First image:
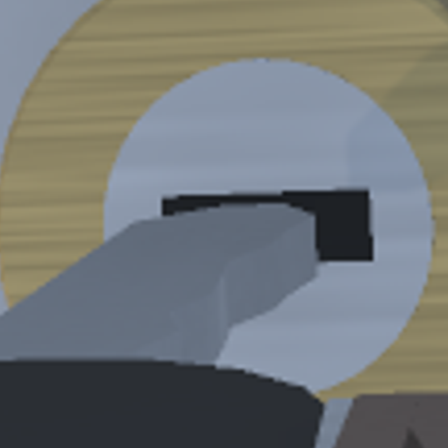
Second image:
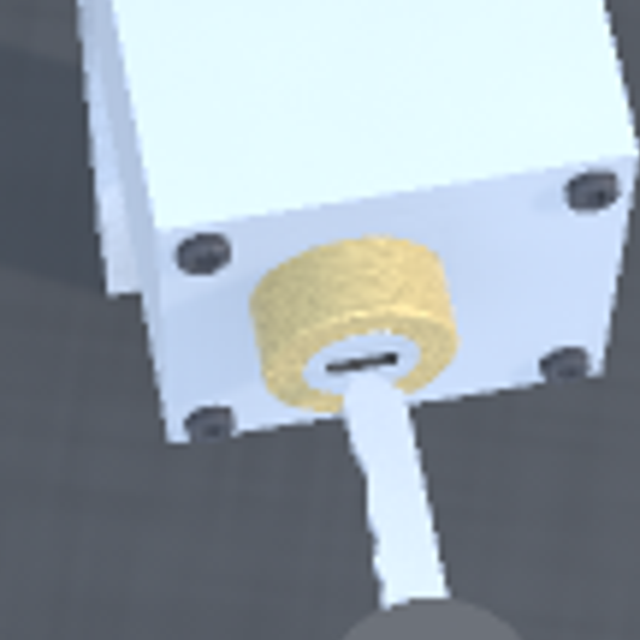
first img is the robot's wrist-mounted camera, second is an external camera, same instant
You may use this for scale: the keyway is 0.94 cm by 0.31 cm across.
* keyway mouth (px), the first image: (267, 228)
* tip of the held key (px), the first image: (254, 234)
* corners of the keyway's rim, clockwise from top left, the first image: (161, 196), (369, 188), (374, 260), (165, 268)
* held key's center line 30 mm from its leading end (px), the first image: (42, 405)
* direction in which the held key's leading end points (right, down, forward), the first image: [0.13, 0.03, 0.99]
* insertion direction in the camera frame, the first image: [0.13, 0.03, 0.99]
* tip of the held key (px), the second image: (364, 380)
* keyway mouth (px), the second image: (361, 363)
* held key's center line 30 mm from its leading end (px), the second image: (410, 599)
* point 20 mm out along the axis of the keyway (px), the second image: (391, 508)
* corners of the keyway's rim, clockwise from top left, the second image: (324, 363), (398, 351), (397, 363), (324, 375)
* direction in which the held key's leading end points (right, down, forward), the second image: [-0.18, -0.94, 0.28]
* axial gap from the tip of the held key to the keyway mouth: 2.3 mm
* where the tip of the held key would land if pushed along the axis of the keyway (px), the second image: (361, 364)
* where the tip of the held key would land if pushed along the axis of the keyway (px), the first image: (267, 224)
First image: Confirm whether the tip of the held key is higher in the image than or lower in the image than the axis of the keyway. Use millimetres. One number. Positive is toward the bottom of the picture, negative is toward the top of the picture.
-0.2
